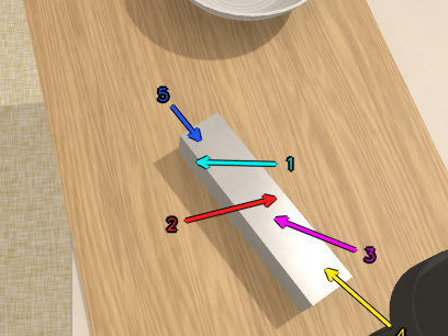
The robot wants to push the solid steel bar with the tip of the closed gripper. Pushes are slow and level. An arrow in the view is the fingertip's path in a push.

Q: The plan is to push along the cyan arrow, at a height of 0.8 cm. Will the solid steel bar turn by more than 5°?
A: Yes
